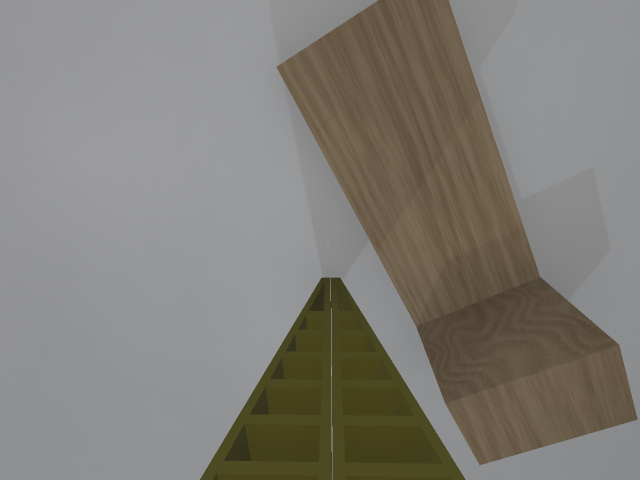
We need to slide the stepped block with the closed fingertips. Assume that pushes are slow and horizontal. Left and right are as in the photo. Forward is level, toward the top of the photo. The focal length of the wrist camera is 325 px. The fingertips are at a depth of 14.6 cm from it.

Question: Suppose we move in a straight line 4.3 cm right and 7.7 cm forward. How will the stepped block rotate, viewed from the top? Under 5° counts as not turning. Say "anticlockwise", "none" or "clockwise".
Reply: clockwise

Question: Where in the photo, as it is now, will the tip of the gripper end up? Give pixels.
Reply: (458, 104)
